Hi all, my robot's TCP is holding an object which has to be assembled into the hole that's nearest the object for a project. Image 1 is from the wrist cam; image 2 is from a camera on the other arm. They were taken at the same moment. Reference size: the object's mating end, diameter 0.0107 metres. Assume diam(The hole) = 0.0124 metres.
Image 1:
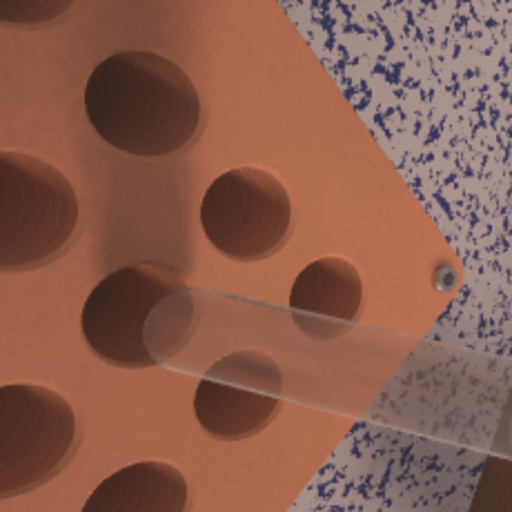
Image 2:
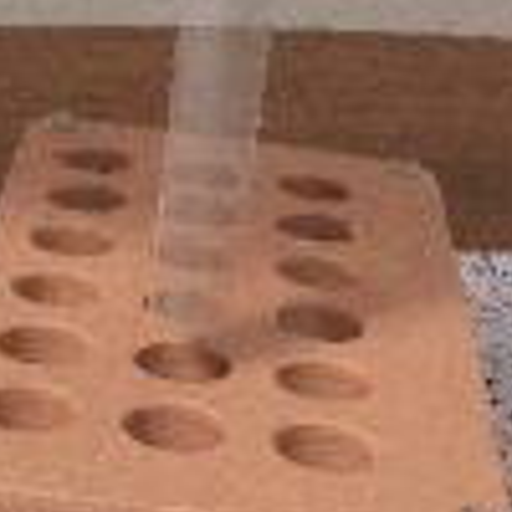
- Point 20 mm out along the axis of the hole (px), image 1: (270, 345)
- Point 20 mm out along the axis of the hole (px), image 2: (201, 216)
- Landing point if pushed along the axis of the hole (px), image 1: (149, 318)
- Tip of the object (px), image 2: (188, 319)
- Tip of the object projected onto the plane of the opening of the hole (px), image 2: (182, 362)
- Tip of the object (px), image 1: (186, 327)
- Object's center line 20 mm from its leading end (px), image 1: (315, 359)
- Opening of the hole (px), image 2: (183, 359)
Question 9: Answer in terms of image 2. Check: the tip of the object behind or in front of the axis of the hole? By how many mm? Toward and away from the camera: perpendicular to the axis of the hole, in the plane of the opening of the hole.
0.8 mm in front
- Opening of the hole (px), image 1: (144, 314)
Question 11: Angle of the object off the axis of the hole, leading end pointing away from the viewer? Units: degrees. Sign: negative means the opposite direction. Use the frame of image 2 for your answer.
0
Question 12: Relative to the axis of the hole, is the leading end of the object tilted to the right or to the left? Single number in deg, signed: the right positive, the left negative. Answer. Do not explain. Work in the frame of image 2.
0
